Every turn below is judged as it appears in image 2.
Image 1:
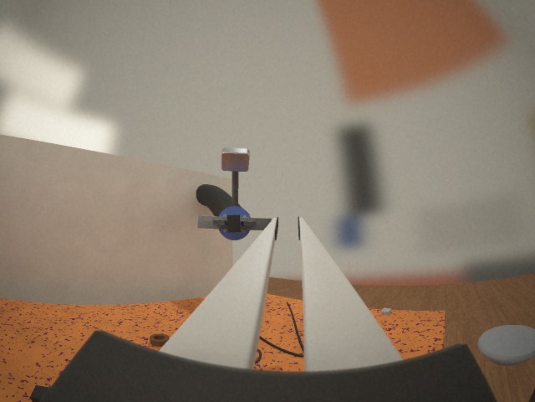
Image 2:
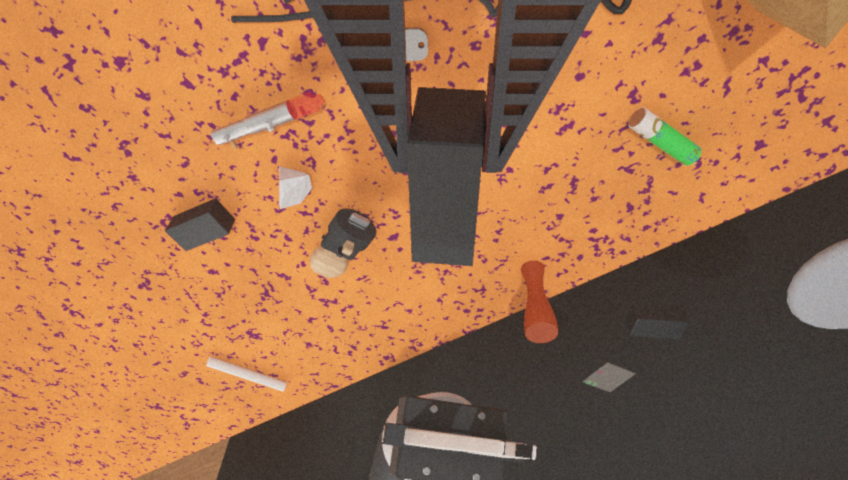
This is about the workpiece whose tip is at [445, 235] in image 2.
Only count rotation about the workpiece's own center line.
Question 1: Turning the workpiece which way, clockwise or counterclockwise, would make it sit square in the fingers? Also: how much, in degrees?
Counterclockwise, 5.4°
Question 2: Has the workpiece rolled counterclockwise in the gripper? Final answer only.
No
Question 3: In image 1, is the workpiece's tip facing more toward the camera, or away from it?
Toward
